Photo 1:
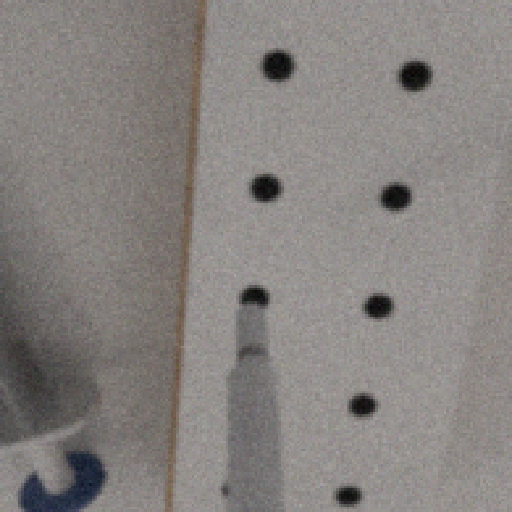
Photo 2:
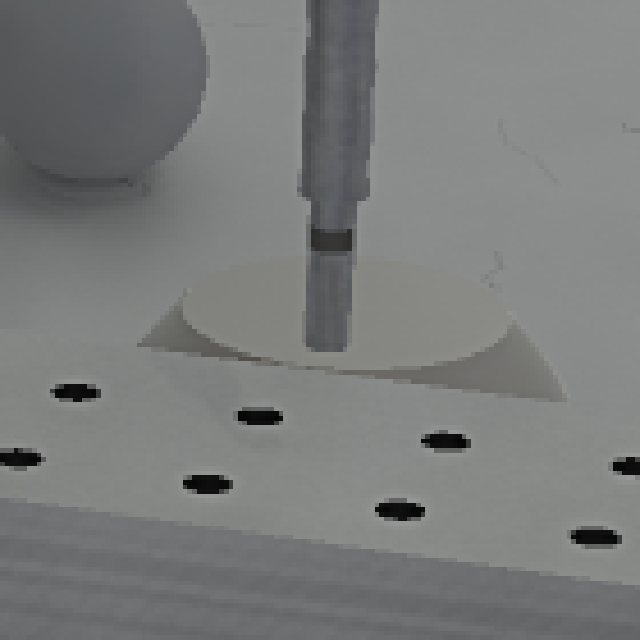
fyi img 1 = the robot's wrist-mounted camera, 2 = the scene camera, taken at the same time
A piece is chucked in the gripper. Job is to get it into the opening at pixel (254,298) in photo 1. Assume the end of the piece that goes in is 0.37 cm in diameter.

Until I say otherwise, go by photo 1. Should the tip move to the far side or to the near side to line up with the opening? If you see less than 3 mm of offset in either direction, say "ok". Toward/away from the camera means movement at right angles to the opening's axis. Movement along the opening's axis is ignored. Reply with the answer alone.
far side

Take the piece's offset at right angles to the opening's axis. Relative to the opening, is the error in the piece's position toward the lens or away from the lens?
Toward the lens
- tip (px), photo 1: (251, 315)
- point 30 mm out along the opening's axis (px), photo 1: (257, 445)
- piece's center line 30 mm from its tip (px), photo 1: (254, 483)
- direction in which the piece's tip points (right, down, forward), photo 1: [-0.01, -0.53, 0.85]
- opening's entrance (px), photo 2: (400, 510)
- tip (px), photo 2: (326, 345)
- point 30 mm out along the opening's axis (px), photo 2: (418, 163)
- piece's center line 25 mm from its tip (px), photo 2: (340, 49)
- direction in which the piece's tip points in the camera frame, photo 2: [-0.05, 0.92, 0.38]
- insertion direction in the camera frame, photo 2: [-0.05, 0.92, 0.38]
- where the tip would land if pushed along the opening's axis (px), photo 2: (319, 504)
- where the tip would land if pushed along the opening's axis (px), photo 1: (250, 255)
